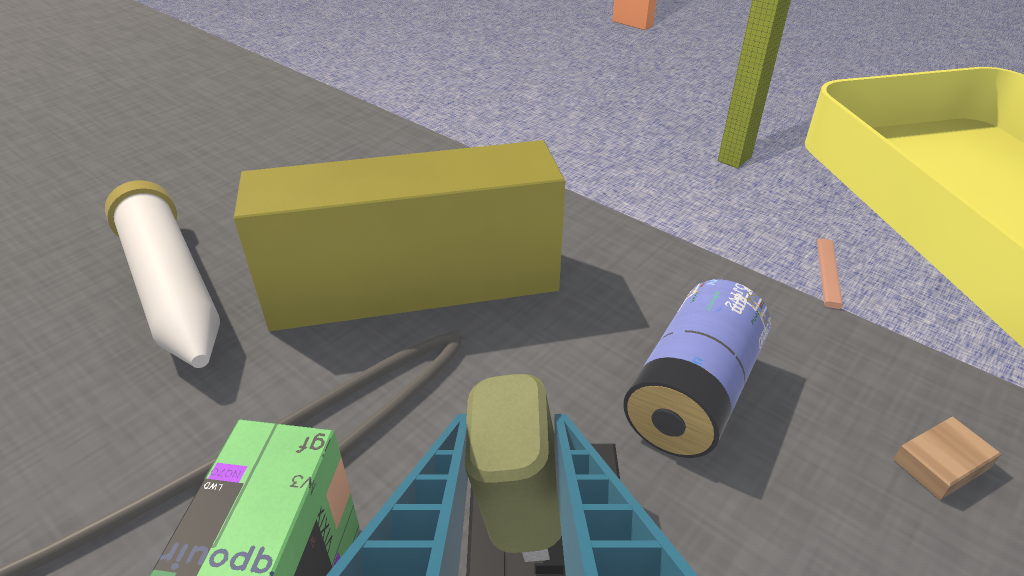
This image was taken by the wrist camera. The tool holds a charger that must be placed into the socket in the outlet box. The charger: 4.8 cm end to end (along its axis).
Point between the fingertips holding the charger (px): (512, 436)
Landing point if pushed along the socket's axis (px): (536, 545)
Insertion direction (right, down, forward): [0.00, 0.77, 0.64]
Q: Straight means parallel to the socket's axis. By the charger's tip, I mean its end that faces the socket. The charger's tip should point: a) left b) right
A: a
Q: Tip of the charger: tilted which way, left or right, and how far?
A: 9° to the right
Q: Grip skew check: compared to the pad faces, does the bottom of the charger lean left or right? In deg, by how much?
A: 10 deg right
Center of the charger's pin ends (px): (536, 536)
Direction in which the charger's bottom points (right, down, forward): [0.17, 0.75, 0.63]
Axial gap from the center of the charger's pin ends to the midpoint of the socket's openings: 4.8 mm
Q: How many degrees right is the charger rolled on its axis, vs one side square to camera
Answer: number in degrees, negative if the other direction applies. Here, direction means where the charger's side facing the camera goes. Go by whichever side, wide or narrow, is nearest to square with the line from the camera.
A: -12
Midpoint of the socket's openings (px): (548, 546)
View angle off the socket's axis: 30 deg
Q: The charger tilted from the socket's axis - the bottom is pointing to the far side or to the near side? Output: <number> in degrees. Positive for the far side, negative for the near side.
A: +1
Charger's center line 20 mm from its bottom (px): (524, 493)
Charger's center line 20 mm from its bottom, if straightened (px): (538, 492)
